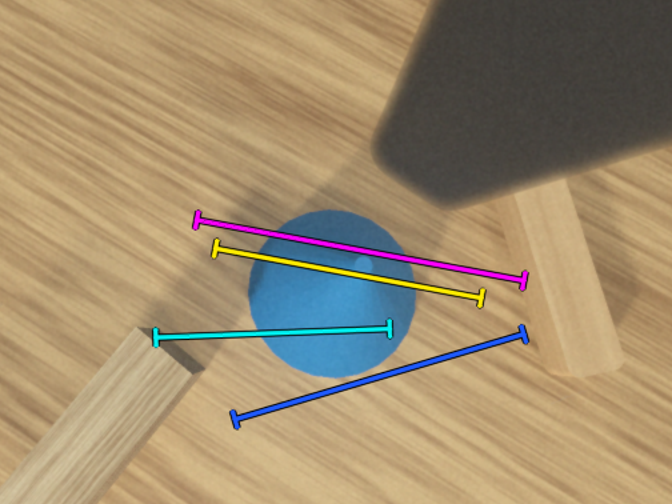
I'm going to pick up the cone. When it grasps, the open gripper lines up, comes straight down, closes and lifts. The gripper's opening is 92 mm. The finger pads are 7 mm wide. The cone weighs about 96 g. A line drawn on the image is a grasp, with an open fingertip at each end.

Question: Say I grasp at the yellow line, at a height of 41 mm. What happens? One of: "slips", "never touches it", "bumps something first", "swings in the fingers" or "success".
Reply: success
